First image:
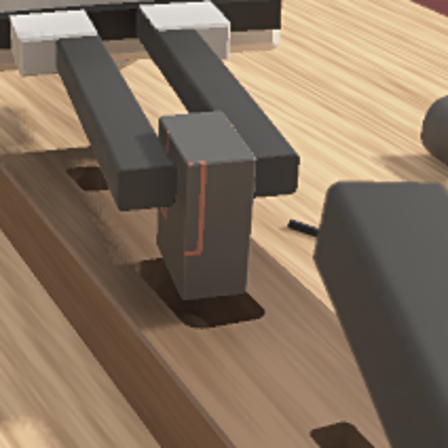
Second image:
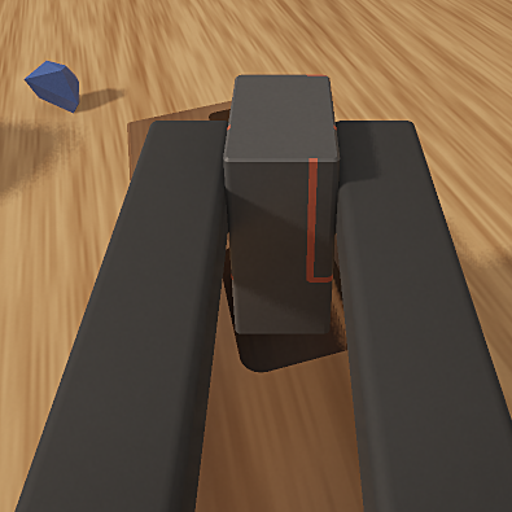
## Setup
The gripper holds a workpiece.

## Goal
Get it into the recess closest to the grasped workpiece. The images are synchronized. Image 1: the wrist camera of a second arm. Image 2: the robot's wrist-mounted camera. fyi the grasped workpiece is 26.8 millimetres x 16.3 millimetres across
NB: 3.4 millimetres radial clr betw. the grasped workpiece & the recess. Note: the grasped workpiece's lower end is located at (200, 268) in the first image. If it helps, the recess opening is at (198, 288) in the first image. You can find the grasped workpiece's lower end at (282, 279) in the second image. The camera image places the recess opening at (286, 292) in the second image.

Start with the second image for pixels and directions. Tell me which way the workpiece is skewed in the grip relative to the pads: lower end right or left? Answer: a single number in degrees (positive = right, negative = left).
0
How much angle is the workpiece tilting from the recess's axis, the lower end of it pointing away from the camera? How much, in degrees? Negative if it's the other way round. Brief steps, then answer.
If it were straight, the workpiece would be seen about 44° from end-on
It's seen about 45° from end-on
Its upper end leans 45 - 44 = 1° away from the camera, so its lower end points toward the camera
Answer: -1
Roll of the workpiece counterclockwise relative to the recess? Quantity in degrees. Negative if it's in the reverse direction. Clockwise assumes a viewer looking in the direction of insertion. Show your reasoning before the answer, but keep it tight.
Across its lower end, its midline runs from (241, 279) to (323, 279)
Matched to the recess, that would run from (242, 286) to (322, 273)
So it's rolled about 13° clockwise
Answer: -13
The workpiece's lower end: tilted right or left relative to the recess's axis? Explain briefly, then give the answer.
Lower end at (282, 279)
30 mm back along its center line: (282, 145)
If it were straight, that would be at (262, 149)
The difference has a component of 20.5 px right
At about 6.22 px/mm, that's 20.5 / 6.22 = 3.3 mm
Its upper end leans asin(3.3 / 30) = 6° that way, so its lower end points left
Answer: Left
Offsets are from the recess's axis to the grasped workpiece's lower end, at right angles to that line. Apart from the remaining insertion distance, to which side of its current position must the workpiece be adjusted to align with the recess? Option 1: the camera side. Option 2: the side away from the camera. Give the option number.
2
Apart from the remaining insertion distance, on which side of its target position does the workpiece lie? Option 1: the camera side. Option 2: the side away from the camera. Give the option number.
1
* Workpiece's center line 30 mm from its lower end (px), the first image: (205, 159)
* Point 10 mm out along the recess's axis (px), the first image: (204, 253)
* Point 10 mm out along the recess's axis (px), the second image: (280, 255)
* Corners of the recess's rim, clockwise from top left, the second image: (216, 249), (319, 224), (371, 343), (243, 378)
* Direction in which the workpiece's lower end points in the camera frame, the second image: [0.00, 0.82, 0.58]
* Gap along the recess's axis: 5.1 mm
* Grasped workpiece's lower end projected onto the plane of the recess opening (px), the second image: (285, 297)
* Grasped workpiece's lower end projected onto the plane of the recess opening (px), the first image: (197, 285)
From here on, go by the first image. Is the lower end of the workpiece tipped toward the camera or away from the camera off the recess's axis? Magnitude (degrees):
Away, 4°
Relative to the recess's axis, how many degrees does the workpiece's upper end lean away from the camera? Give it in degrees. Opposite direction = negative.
-4
